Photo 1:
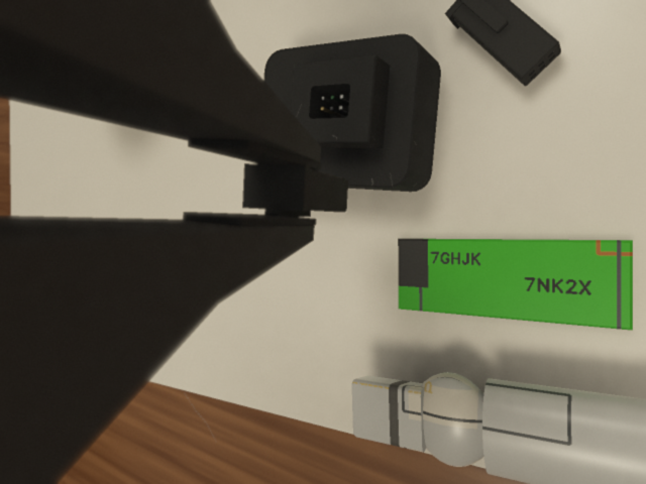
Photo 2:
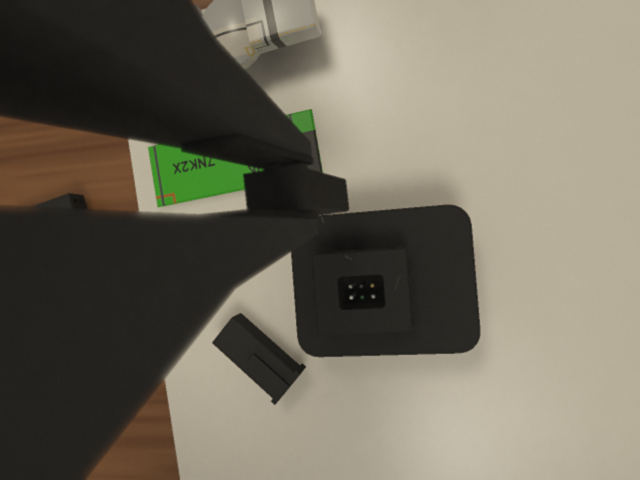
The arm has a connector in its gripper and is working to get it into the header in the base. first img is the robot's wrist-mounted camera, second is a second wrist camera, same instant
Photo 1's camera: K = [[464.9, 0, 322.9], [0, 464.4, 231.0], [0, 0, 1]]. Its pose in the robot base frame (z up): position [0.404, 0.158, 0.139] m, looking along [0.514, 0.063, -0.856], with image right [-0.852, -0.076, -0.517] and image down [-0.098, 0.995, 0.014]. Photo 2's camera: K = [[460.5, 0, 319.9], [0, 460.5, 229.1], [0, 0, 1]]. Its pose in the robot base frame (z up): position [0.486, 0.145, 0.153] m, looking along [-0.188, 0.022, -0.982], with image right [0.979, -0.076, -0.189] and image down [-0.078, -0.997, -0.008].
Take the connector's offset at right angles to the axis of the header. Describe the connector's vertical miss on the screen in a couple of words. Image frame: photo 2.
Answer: Too far up
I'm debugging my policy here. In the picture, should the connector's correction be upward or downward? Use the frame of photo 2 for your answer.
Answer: Downward
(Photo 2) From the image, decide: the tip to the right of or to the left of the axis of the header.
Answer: left
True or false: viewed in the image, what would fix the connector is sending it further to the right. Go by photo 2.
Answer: True
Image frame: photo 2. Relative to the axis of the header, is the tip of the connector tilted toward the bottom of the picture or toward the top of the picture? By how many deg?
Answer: up, 1°
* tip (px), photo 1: [325, 194]
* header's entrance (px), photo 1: [329, 101]
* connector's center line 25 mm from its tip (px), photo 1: [282, 188]
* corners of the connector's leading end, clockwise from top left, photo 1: [305, 177], [348, 178], [347, 212], [303, 210]
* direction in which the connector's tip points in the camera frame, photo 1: [0.36, -0.02, 0.93]
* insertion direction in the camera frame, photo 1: [0.52, -0.01, 0.86]
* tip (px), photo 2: [326, 197]
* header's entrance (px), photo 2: [361, 292]
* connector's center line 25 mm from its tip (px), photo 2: [284, 192]
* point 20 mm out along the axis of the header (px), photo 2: [352, 303]
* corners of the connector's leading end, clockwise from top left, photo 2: [303, 184], [346, 177], [350, 211], [306, 216]
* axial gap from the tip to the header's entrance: 8.3 mm
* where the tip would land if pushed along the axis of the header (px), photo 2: [331, 200]
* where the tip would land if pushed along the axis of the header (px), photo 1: [341, 196]
